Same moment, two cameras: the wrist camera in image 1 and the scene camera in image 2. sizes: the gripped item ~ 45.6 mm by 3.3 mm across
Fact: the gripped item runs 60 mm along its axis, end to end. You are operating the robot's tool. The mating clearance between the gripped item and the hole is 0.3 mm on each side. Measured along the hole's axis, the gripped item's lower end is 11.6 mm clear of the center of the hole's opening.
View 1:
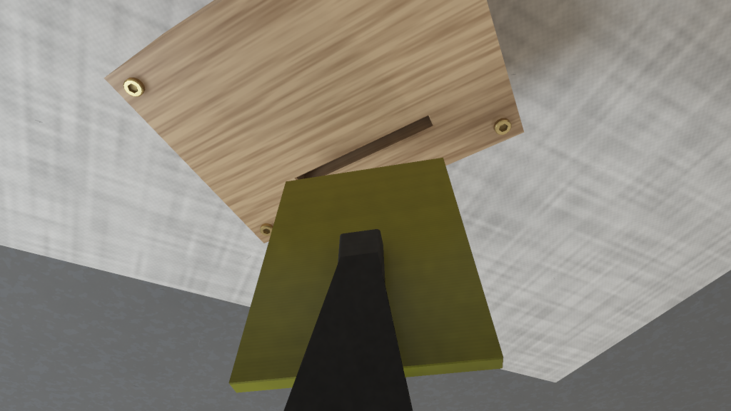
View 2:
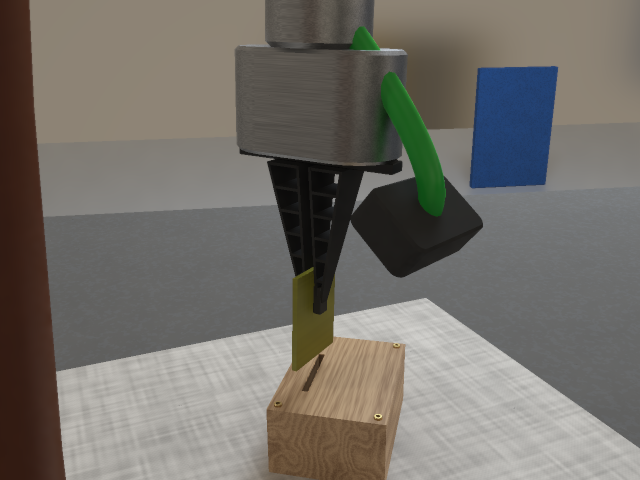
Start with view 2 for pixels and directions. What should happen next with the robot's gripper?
Roll the gripped item 17.0° anticlockwise, as seen from its rear end. Then push it straight in.
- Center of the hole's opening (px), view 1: [361, 153]
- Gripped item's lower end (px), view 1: [363, 174]
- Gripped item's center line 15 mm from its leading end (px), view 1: [363, 206]
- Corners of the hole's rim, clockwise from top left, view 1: [296, 178], [428, 116], [433, 126], [302, 186]
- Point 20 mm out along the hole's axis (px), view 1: [363, 191]
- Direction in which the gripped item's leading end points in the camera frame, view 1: [0.00, -0.62, 0.78]
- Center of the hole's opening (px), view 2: [313, 371]
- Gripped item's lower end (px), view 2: [313, 355]
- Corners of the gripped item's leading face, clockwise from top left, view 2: [291, 370], [328, 341], [333, 342], [296, 371]
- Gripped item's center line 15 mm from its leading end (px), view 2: [313, 334]
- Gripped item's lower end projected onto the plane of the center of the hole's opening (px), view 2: [313, 371]
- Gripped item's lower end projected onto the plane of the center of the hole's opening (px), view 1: [362, 153]
